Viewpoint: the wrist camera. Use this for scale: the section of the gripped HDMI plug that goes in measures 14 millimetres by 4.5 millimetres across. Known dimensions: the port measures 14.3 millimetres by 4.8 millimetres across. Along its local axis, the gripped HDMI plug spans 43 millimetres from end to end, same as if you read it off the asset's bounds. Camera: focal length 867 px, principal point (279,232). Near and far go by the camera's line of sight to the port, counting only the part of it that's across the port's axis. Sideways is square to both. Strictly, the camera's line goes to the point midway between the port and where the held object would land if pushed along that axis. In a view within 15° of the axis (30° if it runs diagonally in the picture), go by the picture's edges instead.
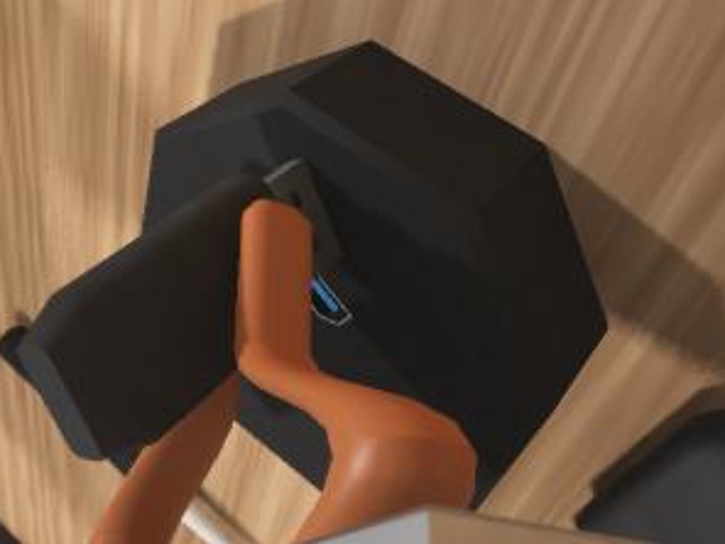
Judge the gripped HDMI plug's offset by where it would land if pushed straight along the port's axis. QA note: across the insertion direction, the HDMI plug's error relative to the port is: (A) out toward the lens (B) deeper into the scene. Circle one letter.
A

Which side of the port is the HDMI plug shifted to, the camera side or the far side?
The camera side, 10 mm.

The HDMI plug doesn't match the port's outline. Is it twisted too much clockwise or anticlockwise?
clockwise

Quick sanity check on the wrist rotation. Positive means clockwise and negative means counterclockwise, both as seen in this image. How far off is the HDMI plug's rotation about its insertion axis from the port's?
24°

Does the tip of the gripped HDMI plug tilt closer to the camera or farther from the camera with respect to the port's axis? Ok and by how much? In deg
0°

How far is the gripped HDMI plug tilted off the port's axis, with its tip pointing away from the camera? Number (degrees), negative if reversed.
0

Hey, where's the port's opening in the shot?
(307,282)

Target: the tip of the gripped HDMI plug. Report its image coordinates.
(312,208)

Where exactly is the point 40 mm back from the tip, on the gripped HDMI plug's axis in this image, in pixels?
(85,384)

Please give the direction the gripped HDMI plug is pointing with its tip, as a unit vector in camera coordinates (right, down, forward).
[0.60, -0.47, 0.65]

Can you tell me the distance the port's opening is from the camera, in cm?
12.2 cm

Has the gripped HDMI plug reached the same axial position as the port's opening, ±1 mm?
yes

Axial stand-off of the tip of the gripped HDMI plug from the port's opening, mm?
0 mm

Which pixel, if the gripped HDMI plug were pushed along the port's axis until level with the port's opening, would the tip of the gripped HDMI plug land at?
(312,207)
